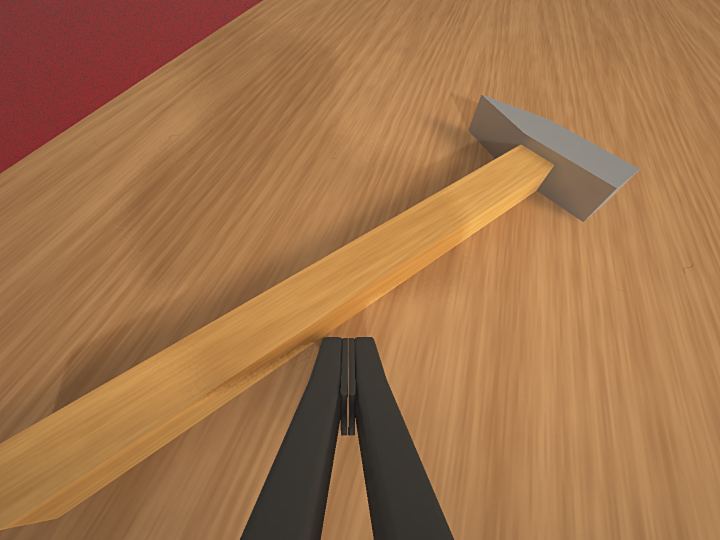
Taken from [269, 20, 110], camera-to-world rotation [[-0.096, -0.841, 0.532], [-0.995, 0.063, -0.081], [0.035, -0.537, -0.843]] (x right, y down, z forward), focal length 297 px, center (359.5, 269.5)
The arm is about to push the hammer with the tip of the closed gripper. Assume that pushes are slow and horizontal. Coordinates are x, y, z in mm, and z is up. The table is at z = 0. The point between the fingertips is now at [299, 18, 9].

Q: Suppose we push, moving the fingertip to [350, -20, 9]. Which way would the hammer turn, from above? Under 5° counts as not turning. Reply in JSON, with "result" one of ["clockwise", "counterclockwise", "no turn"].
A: {"result": "clockwise"}

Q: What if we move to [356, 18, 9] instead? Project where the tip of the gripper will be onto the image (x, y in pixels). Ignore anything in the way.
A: [338, 225]

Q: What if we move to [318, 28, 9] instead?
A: [317, 306]

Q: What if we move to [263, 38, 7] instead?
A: [282, 490]
